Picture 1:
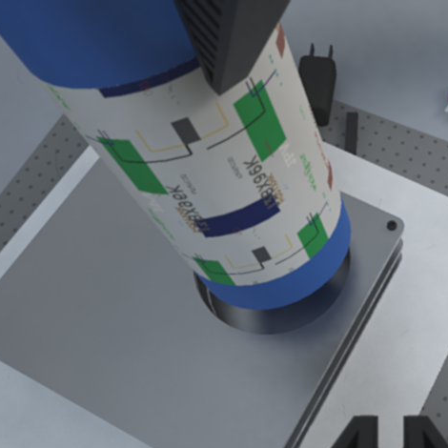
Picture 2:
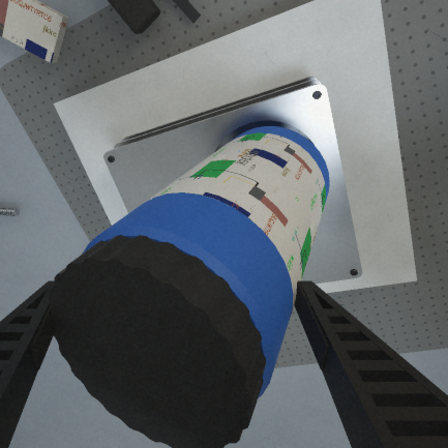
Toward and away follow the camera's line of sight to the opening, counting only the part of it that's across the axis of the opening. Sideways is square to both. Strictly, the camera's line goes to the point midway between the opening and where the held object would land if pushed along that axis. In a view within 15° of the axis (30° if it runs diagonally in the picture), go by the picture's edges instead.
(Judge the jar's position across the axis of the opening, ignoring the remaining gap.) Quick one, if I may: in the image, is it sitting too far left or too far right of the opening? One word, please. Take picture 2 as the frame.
right
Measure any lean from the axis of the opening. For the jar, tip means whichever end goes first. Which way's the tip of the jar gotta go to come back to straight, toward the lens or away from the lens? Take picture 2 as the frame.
Toward
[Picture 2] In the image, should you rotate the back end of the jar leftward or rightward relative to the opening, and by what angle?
Rightward, 15°
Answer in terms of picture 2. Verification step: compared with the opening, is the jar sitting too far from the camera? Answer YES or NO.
NO
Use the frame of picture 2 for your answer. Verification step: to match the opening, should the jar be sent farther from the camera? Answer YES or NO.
YES
